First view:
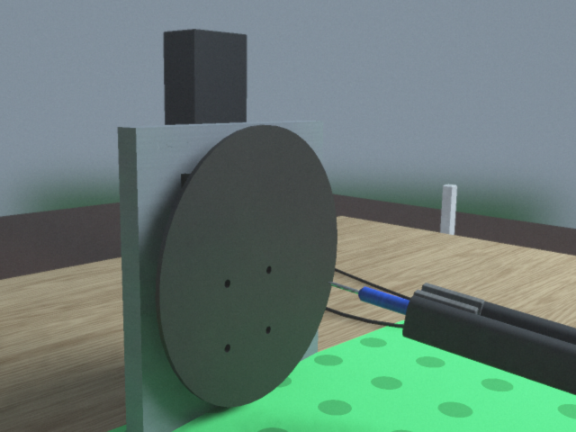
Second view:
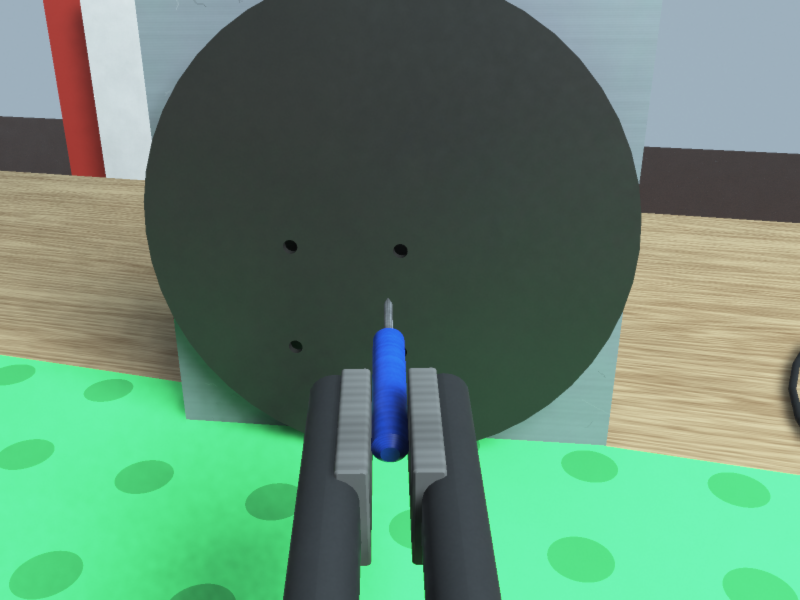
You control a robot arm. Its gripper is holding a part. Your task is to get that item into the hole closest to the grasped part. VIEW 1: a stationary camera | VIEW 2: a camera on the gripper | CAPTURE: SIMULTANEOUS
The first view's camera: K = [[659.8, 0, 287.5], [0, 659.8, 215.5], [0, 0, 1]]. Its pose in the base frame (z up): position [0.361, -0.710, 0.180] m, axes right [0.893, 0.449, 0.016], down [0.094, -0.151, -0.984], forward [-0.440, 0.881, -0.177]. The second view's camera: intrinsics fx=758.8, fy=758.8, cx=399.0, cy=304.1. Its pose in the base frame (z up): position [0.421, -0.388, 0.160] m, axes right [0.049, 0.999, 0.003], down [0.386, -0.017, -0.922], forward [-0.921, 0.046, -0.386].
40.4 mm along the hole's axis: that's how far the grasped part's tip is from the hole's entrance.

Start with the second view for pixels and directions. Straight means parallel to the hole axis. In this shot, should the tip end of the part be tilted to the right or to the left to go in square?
It should be tilted to the right.
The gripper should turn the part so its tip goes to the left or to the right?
So the tip goes to the right.
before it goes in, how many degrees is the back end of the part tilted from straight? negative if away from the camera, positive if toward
-6°
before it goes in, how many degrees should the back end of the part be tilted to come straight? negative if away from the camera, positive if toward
+6°
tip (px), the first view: (327, 282)
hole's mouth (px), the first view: (268, 270)
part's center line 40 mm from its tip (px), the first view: (394, 303)
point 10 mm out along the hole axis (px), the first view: (282, 272)
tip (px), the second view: (387, 298)
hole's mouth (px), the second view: (400, 251)
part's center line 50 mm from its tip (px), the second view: (389, 411)
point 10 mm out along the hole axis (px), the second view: (396, 261)
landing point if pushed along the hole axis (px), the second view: (403, 252)
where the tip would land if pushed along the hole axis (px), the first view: (269, 270)
